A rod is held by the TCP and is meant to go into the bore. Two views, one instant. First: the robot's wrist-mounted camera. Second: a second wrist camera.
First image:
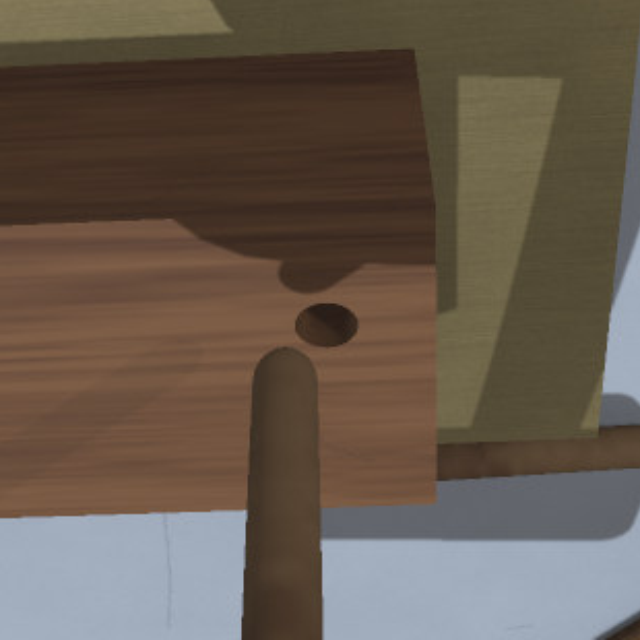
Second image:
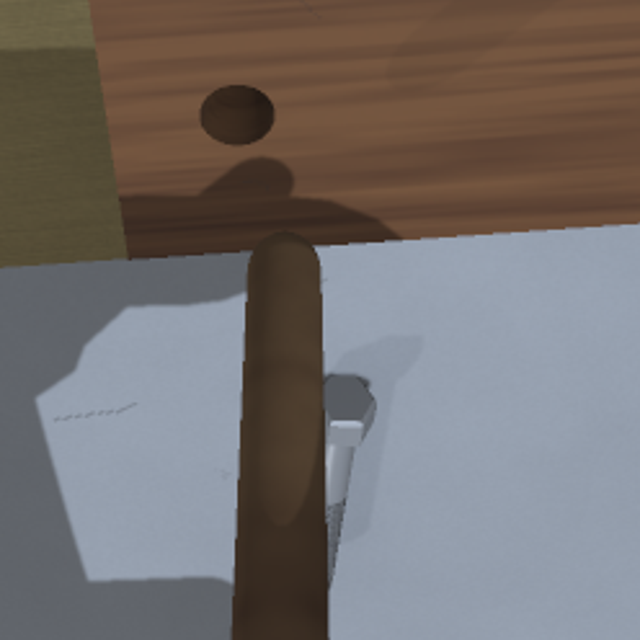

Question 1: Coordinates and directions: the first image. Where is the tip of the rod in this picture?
(285, 356)

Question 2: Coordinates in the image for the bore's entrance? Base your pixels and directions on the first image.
(326, 325)

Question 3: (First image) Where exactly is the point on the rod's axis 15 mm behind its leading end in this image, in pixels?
(283, 497)

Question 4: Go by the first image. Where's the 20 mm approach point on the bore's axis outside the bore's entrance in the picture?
(328, 502)

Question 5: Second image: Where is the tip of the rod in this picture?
(284, 242)

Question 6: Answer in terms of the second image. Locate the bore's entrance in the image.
(237, 115)

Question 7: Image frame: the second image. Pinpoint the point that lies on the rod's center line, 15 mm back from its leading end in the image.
(282, 402)

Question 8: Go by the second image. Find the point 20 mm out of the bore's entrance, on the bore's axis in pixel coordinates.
(230, 291)

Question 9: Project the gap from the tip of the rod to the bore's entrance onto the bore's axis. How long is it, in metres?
0.0091 m

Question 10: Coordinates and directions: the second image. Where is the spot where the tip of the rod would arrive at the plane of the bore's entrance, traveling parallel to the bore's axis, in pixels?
(283, 167)

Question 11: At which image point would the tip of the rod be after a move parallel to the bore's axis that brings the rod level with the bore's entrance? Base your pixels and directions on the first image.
(287, 284)

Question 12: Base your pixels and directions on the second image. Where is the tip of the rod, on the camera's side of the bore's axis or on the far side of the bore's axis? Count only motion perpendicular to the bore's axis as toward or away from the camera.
Far side

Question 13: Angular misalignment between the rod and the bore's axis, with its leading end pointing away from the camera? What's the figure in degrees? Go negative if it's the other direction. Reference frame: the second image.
-3

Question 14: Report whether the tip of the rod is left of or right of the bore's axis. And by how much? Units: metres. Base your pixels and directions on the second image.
0.0044 m right

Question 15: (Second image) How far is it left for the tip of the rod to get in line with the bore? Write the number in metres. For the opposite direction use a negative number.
0.0044

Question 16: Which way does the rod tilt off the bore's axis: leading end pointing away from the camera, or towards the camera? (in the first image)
Away
